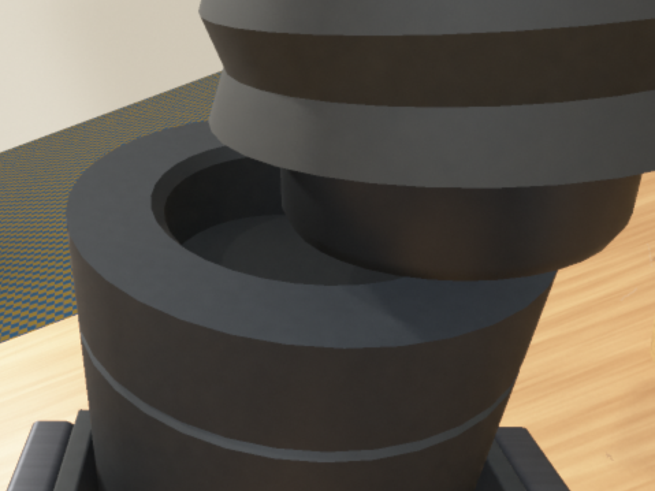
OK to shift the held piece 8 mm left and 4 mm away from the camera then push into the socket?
Not yet. Tilt the held piece's back end 8° right and 3° towards the camera, pivoting on its tip. Then make that move, and push it straight in.
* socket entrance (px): (307,199)
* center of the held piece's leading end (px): (443,208)
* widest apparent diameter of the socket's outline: 291 px
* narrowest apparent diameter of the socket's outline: 131 px
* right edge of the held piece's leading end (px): (614,210)
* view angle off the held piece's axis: 68°
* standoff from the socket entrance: 2 mm
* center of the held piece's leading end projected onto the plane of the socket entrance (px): (434,246)
